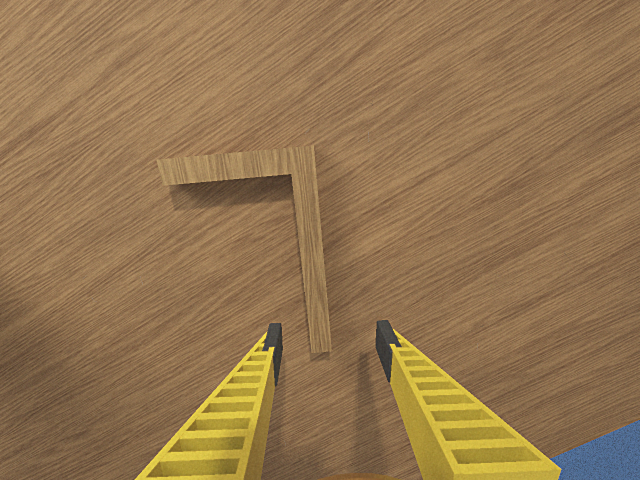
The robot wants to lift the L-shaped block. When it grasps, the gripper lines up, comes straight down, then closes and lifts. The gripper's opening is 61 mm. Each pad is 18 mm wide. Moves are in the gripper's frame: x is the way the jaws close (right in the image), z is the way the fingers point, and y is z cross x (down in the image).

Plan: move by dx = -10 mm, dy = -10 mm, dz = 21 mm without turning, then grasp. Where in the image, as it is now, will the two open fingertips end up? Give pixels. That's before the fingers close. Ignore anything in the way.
[271, 305] and [355, 303]

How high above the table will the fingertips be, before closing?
17 mm

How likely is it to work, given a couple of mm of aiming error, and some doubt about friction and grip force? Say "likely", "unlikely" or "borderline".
unlikely

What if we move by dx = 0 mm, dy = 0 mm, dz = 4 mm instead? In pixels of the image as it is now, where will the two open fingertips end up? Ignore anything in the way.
[283, 332] and [374, 330]

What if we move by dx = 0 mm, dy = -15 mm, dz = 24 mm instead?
[284, 297] and [368, 295]

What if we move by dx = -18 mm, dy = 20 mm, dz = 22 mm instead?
[262, 342] and [343, 339]
